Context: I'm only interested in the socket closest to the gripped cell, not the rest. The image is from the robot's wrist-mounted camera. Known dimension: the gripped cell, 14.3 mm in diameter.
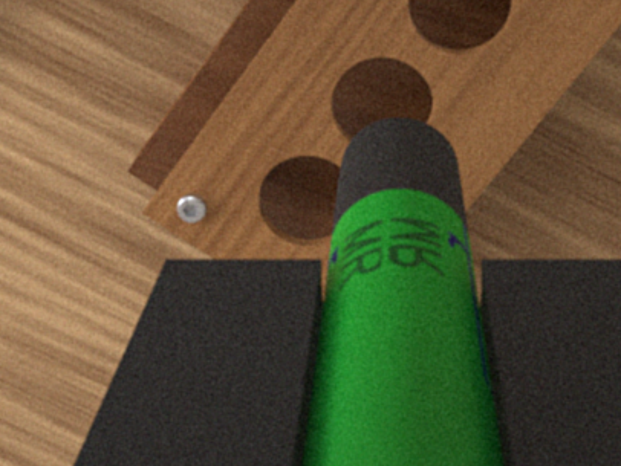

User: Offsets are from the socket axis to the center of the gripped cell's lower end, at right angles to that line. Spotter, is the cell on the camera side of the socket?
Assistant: Yes
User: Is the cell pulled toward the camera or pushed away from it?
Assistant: pulled
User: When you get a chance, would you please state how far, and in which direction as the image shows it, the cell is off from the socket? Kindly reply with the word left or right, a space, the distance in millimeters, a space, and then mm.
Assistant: right 2.5 mm
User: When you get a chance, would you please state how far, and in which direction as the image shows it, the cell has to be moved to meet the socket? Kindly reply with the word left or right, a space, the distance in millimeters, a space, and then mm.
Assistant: left 2.5 mm
